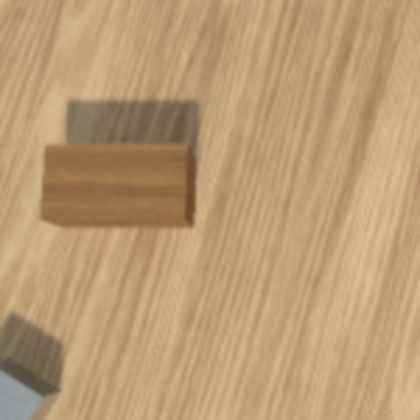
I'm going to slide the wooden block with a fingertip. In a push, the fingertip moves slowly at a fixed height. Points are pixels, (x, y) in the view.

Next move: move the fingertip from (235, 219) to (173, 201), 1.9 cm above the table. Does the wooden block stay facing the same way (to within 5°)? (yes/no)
yes

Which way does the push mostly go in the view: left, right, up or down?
left
